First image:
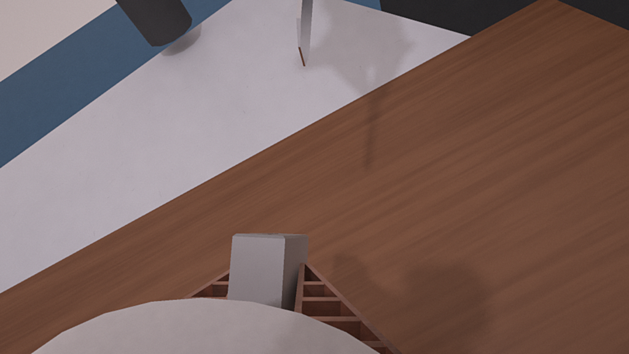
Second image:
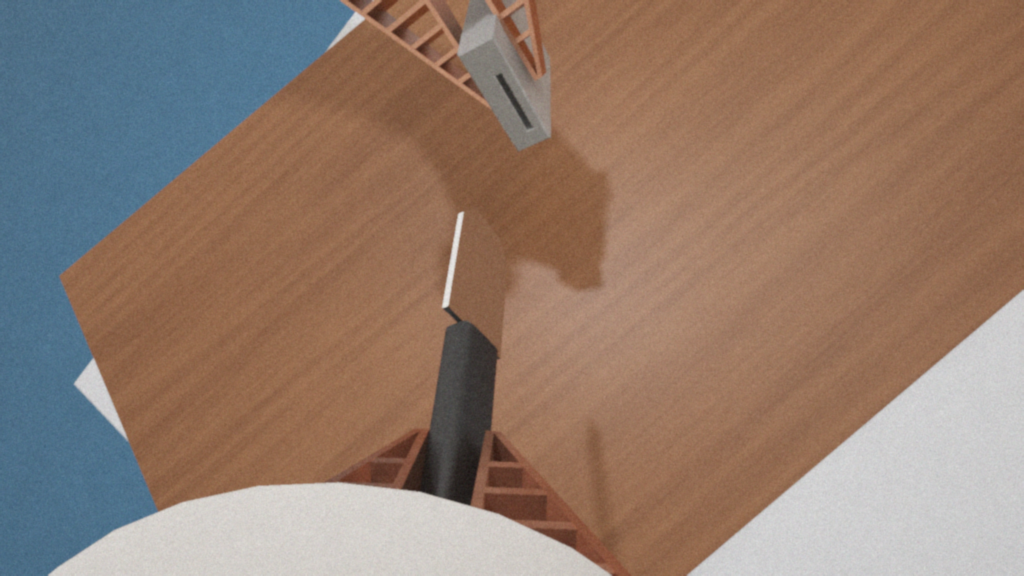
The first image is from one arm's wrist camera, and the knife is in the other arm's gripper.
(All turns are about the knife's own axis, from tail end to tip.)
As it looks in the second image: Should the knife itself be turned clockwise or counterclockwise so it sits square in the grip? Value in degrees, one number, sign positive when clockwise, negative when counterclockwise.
30
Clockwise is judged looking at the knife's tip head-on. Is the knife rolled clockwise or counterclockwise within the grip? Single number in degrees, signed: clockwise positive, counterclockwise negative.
30
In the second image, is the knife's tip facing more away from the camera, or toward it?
Away
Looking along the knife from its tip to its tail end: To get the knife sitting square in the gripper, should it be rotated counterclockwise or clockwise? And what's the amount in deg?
Counterclockwise, 30°
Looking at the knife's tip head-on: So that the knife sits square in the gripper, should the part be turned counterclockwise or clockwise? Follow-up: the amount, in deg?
Counterclockwise, 30°
